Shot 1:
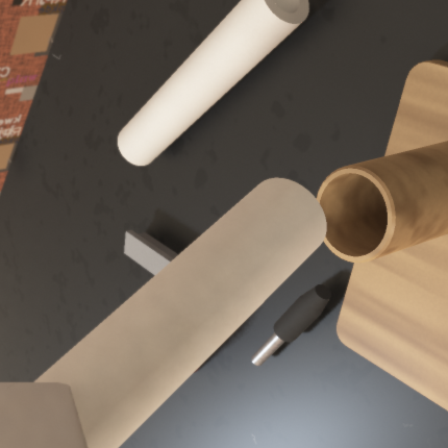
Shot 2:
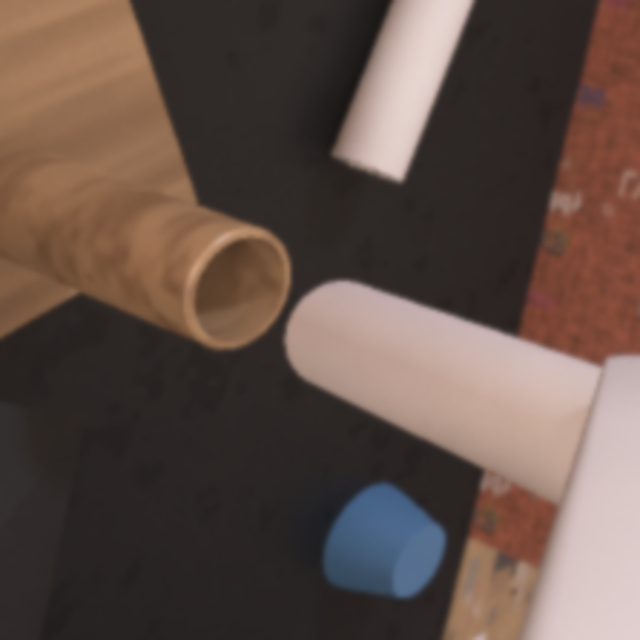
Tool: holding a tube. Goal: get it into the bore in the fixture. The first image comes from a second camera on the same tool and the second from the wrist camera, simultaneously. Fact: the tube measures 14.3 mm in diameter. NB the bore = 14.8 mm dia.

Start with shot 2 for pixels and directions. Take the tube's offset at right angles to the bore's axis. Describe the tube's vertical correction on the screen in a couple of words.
Move it up
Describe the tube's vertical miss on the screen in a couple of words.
Too far down
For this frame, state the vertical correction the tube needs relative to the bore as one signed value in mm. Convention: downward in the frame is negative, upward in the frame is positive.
+0.7 mm
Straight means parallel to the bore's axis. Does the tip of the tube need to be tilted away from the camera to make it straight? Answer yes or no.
no
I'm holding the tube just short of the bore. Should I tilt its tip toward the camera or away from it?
Toward the camera.
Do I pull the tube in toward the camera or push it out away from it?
Pull it in toward the camera, 2.8 mm.
